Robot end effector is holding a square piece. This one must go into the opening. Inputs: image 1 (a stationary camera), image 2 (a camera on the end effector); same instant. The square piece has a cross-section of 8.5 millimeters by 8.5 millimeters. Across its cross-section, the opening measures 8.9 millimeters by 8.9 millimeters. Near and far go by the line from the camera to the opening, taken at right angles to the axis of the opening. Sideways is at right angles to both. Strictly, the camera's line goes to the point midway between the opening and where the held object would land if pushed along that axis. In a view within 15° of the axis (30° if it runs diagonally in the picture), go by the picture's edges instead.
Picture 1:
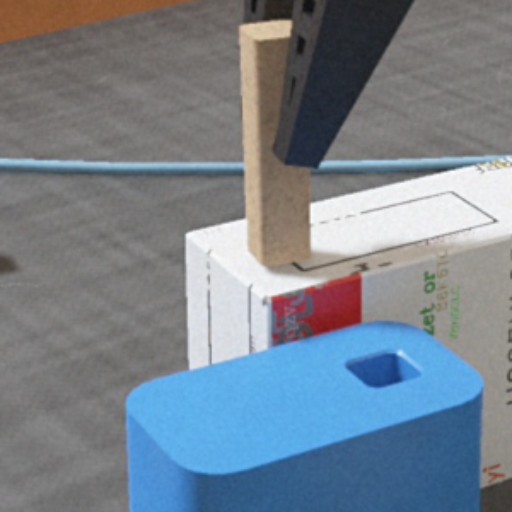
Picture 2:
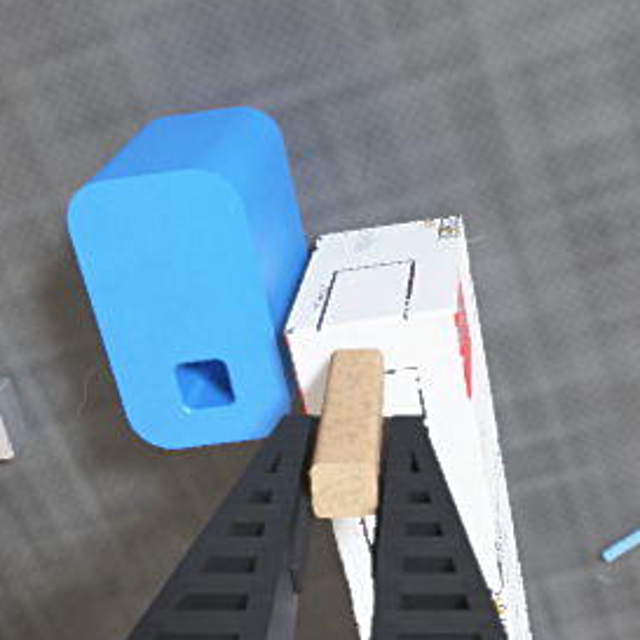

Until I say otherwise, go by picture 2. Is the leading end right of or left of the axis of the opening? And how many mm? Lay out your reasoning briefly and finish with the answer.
Leading end at (358, 371), opening at (204, 386)
Gap along the axis ≈ 7.9 mm
Pushed straight in, it lands at (362, 350)
Its miss has a component of 138.3 px right
Scale that way ≈ 5.99 px/mm
Offset = 138.3 / 5.99 = 23.1 mm
So: right, 23.1 mm

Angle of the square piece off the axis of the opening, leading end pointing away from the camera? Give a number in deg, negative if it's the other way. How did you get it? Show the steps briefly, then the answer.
If it were straight, the square piece would be seen about 27° from end-on
It's seen about 26° from end-on
Its tail end leans 27 - 26 = 1° toward the camera, so its leading end points away from the camera
So: 1

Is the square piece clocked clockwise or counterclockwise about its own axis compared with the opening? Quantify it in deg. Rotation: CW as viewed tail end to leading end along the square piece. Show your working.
Across its leading end, its midline runs from (332, 372) to (384, 371)
Matched to the opening, that would run from (332, 375) to (384, 367)
So it's rolled about 8° clockwise
So: clockwise, 8°

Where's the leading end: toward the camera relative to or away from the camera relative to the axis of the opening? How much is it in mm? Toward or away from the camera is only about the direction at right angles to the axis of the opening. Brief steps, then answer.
Picture 2: leading end at (358, 371), opening at (204, 386)
Picture 1: leading end at (279, 253), opening at (384, 368)
Let g be the gap along the axis, d the offset away from picture 2's camera, and s the offset to the right in picture 2
s ≈ 23.1 mm
In picture 2 it looks -12.3 mm out along the axis: 0.5 g + 0.86 d - 0.1 s = -12.3
In picture 1 it looks 17.8 mm out along the axis: 0.88 g + 0.01 d + 0.48 s = 17.8
Solving: g = 7.8 mm, d = -16.2 mm
So: toward, 16.2 mm

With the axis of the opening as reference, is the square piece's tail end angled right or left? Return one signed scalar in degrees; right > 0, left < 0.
2

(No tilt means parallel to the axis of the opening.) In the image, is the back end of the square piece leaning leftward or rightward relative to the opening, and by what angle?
Rightward, 2°
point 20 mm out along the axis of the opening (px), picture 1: (385, 245)
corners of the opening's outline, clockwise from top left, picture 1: (343, 363), (395, 348), (426, 373), (373, 388)
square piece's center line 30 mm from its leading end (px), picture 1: (274, 70)
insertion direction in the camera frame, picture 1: [-0.04, 0.94, 0.34]
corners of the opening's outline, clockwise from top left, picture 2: (171, 365), (223, 359), (235, 405), (185, 412)
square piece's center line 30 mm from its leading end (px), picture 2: (347, 466)
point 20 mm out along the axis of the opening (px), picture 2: (176, 444)
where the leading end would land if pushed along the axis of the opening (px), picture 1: (279, 298)
